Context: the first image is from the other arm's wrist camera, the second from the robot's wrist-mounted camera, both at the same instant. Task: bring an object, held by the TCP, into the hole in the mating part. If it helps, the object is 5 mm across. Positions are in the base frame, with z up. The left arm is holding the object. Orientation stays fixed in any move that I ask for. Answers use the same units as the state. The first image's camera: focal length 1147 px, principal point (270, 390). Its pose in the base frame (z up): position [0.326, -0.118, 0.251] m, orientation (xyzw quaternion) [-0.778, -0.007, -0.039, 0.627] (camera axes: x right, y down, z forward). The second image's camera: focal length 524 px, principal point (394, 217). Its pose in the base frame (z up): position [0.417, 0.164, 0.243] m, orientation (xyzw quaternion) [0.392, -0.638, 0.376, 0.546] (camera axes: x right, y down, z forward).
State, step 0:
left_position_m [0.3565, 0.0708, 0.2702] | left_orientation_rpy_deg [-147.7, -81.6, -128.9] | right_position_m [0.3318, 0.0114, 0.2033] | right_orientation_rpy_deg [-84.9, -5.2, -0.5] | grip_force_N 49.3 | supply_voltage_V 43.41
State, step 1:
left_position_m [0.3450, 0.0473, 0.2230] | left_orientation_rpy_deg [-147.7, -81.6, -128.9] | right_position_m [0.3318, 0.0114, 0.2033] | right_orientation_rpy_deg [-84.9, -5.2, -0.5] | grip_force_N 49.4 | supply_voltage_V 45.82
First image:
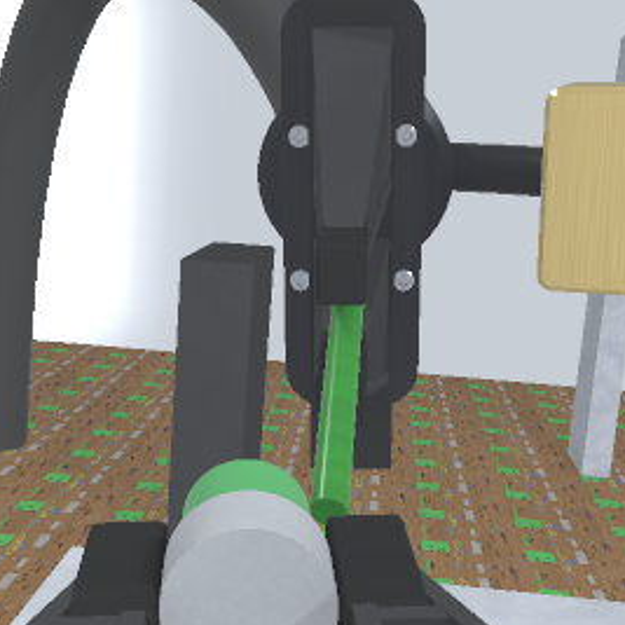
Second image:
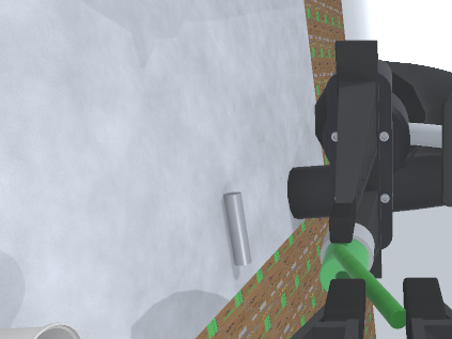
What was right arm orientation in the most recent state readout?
[-84.9, -5.2, -0.5]
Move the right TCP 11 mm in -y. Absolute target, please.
[0.3318, 0.0004, 0.2033]
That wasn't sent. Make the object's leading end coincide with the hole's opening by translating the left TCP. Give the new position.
[0.3346, 0.0458, 0.2222]
